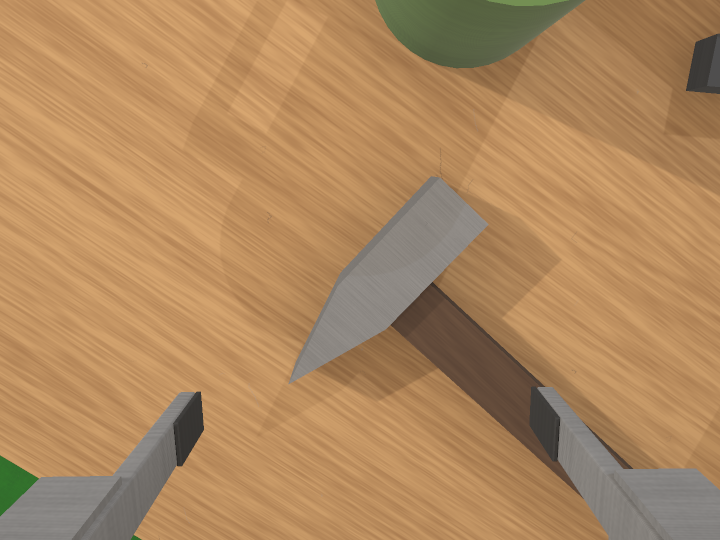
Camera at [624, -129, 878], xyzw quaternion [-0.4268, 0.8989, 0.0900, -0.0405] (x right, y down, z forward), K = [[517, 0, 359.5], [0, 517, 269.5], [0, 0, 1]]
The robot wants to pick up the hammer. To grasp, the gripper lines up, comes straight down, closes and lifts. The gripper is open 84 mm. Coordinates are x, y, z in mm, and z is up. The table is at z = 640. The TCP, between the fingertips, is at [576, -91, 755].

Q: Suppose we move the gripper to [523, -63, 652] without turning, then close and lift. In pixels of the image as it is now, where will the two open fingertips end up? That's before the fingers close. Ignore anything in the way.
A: [300, 425] and [477, 422]

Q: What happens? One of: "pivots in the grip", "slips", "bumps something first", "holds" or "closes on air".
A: closes on air

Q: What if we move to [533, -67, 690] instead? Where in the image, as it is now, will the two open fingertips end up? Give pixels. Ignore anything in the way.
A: [281, 447] and [491, 444]

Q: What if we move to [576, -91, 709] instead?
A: [243, 348] and [487, 344]
